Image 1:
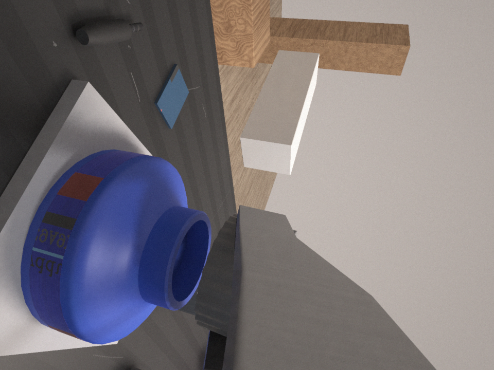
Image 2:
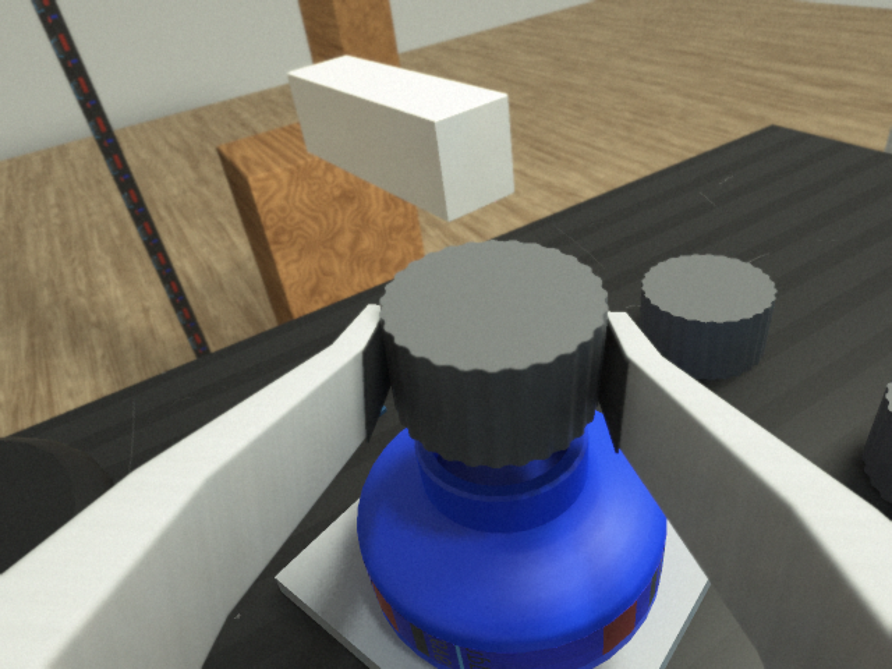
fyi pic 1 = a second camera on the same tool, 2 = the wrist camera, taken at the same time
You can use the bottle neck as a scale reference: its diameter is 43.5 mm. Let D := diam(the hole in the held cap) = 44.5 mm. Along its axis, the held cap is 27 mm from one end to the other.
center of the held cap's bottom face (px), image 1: (221, 267)
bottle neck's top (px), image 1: (192, 259)
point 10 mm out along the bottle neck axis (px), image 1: (213, 265)
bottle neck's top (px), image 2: (499, 429)
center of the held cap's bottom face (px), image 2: (495, 389)
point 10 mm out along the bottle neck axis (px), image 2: (496, 400)
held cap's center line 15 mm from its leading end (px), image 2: (493, 340)
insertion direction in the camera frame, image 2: [0.12, 0.80, 0.59]
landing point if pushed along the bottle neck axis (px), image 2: (499, 430)
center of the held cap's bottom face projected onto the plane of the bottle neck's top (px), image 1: (192, 260)
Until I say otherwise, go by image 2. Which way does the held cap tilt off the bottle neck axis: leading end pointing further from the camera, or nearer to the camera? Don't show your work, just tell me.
further
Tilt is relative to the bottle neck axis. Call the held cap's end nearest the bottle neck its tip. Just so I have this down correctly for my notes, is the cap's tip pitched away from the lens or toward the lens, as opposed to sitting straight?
Away
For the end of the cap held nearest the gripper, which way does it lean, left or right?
right
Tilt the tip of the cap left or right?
Right
